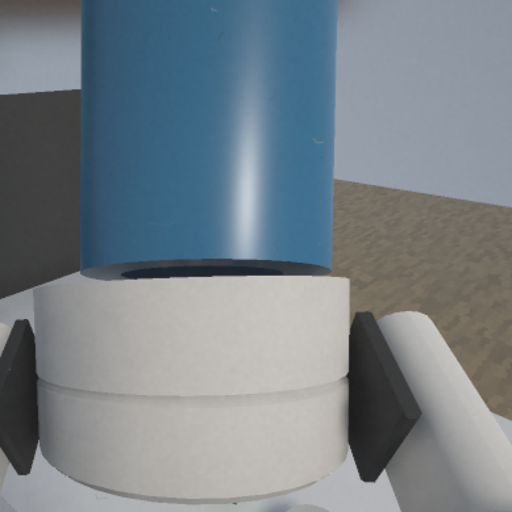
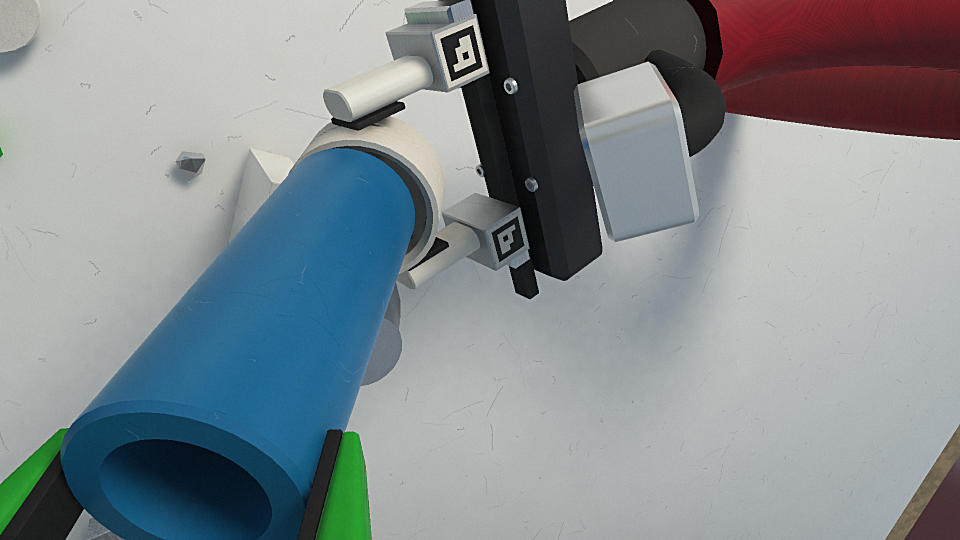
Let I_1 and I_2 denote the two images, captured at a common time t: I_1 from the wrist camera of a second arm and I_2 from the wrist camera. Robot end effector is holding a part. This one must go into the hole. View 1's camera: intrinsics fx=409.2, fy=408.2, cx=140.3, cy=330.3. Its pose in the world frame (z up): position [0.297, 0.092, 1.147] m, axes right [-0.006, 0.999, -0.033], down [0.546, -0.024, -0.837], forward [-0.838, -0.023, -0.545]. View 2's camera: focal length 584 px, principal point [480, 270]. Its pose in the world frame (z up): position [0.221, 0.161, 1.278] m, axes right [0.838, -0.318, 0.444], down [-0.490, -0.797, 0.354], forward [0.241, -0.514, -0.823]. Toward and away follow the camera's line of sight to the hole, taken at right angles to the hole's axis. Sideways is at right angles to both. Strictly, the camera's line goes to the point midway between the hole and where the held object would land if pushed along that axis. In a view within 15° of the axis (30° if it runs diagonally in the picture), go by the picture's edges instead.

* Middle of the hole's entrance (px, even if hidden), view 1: [184, 286]
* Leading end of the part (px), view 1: [200, 275]
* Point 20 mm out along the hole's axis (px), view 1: [182, 154]
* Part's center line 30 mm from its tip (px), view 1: [202, 83]
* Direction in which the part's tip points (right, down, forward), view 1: [-0.01, 1.00, 0.03]
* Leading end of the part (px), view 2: [349, 211]
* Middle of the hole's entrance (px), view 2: [360, 214]
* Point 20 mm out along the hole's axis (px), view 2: [345, 250]
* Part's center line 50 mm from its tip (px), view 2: [290, 316]
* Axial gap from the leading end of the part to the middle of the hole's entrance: 1.7 mm
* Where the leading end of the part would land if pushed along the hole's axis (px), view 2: [350, 208]
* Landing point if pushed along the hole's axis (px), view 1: [200, 286]
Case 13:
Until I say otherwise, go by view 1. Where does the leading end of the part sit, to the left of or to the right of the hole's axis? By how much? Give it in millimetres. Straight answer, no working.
Right, 2.5 mm
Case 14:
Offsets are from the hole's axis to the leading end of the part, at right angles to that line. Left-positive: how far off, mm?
-2.5 mm
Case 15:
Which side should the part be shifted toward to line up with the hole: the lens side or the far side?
the lens side
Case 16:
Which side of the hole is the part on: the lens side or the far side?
the far side
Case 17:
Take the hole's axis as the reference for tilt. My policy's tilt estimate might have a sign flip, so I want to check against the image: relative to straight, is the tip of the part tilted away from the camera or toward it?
The tip is tilted toward the camera.
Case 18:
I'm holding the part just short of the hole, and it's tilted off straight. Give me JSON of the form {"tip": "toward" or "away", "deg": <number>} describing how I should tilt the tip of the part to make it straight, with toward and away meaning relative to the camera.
{"tip": "away", "deg": 2}
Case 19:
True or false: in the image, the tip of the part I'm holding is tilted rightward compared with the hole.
False
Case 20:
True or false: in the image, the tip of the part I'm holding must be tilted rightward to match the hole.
True
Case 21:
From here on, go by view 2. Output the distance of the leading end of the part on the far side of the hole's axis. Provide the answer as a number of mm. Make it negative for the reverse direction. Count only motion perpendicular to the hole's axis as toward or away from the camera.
-0.5
